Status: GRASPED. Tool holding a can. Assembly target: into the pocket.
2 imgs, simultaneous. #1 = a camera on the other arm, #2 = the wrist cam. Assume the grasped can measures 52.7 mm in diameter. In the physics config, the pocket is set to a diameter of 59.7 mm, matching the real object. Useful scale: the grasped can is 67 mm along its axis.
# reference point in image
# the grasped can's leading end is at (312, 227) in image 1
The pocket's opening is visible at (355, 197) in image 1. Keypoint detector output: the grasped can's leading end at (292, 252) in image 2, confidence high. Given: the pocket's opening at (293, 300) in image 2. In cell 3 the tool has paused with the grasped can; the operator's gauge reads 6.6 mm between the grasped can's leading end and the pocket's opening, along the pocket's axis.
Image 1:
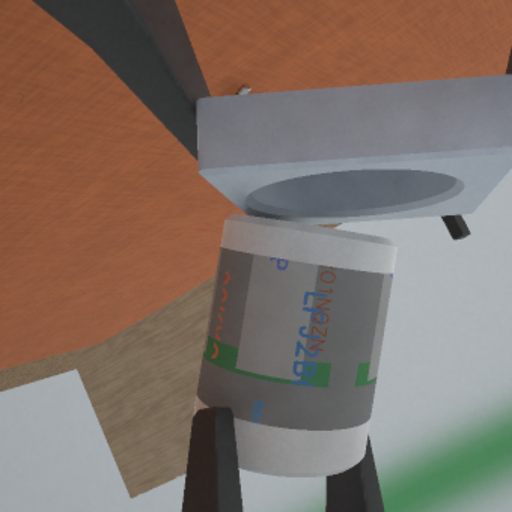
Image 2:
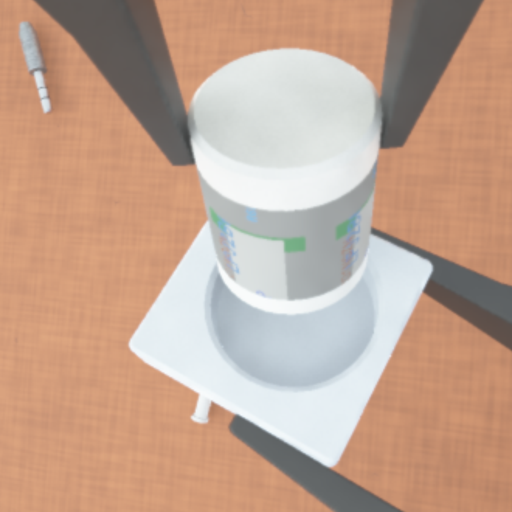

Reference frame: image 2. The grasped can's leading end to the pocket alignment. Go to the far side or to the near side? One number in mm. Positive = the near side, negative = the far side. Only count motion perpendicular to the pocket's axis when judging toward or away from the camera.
15.6
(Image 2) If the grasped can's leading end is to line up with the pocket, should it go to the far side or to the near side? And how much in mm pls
15.6 mm to the near side
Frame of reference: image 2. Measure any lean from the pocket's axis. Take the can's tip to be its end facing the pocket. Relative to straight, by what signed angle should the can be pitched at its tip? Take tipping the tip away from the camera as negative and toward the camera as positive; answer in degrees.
-15°
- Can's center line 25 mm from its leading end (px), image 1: (300, 308)
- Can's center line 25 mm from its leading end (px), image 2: (289, 206)
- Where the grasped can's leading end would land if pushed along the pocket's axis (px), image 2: (292, 259)
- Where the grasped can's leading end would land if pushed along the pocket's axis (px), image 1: (311, 205)
